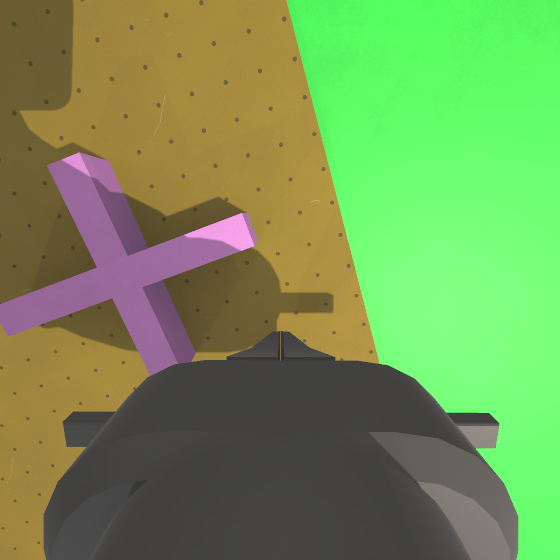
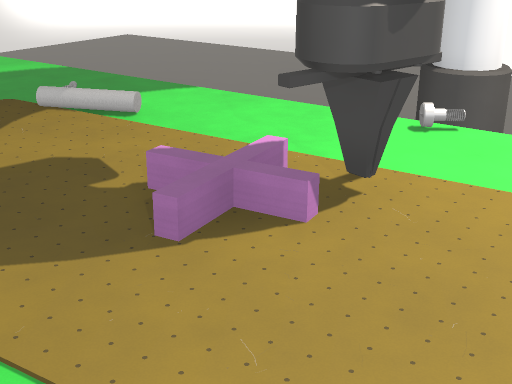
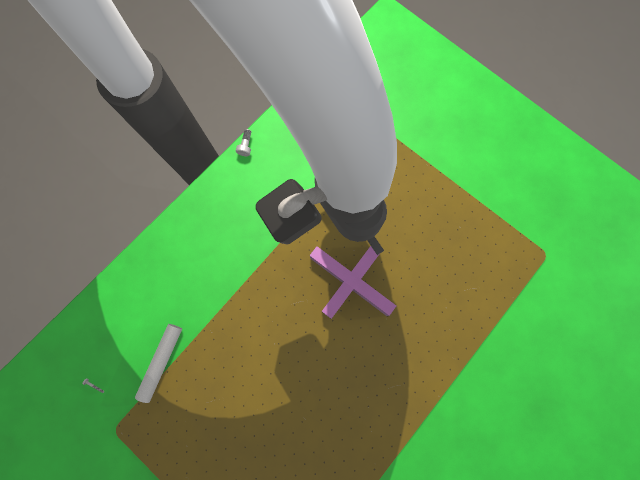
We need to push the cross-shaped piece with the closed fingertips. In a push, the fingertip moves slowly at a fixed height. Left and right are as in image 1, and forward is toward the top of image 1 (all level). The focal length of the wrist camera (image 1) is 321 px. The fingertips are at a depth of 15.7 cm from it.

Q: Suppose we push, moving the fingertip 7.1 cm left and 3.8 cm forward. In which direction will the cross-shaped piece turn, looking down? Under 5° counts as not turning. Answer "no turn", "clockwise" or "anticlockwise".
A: no turn
